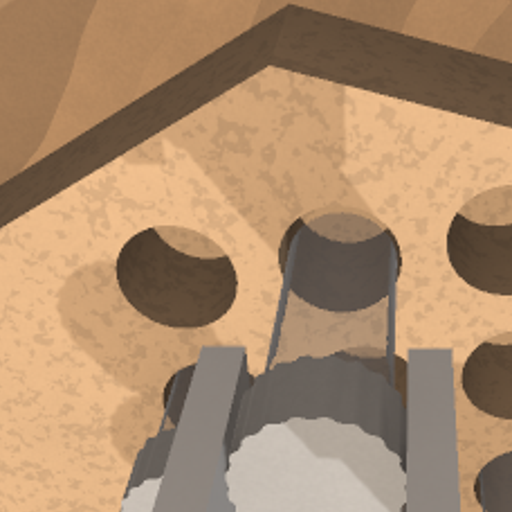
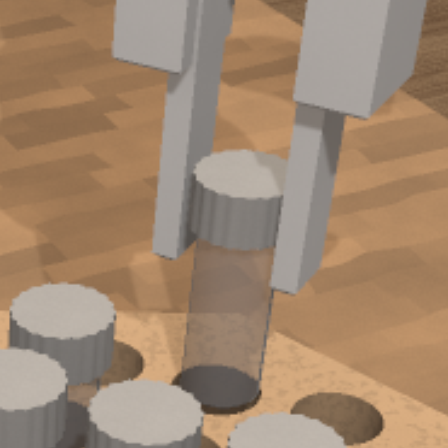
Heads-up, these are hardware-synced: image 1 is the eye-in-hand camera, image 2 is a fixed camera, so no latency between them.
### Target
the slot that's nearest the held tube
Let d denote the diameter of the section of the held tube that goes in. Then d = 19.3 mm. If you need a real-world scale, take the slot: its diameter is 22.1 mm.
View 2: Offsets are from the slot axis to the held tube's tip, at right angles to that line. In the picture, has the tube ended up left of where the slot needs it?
No
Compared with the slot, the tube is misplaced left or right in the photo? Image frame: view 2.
Right
